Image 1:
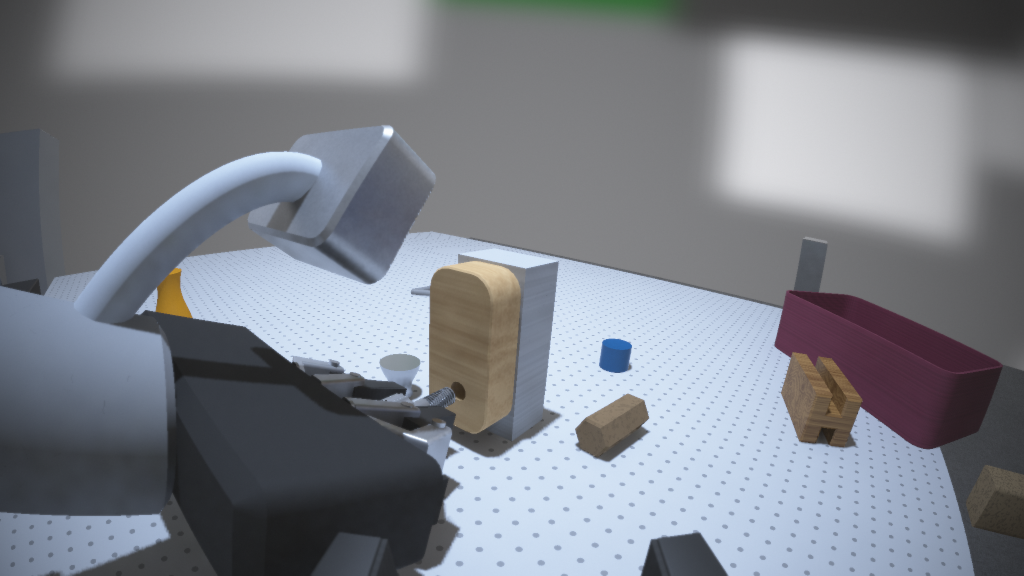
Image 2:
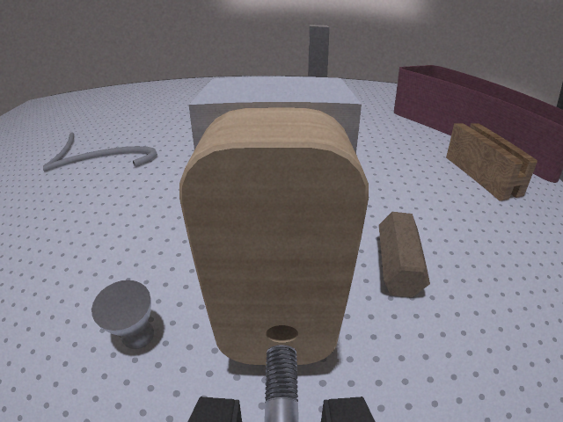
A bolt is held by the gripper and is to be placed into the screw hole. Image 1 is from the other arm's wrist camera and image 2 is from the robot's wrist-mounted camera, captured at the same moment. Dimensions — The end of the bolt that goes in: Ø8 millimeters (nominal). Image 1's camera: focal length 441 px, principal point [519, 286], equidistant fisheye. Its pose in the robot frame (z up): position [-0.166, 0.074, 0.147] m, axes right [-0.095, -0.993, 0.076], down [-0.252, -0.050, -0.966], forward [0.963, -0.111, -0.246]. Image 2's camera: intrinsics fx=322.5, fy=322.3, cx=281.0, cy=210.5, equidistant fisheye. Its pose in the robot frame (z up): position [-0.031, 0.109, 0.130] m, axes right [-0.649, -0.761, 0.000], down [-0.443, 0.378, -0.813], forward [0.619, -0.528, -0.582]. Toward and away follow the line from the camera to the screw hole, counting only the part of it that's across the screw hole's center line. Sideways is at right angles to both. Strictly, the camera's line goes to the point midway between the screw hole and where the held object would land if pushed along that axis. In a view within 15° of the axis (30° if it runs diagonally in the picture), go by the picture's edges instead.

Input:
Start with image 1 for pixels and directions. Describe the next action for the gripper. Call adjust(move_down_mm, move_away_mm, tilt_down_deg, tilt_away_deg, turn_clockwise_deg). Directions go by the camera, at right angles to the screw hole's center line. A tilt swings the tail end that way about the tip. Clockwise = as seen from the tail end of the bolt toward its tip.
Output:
adjust(0.0, -0.1, 0, 0, 0)
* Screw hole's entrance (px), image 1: [458, 391]
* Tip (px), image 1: [449, 395]
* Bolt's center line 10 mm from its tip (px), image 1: [432, 403]
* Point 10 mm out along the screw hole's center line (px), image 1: [442, 398]
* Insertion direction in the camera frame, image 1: [0.57, -0.16, 0.80]
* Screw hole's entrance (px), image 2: [282, 334]
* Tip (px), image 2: [281, 351]
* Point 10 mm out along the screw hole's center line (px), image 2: [282, 366]
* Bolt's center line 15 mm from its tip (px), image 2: [281, 404]
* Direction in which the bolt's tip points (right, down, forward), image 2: [0.00, -0.58, 0.81]
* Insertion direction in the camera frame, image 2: [0.00, -0.58, 0.81]
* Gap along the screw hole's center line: 5.5 mm
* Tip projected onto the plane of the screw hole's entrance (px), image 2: [281, 334]
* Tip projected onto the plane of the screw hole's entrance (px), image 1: [458, 391]
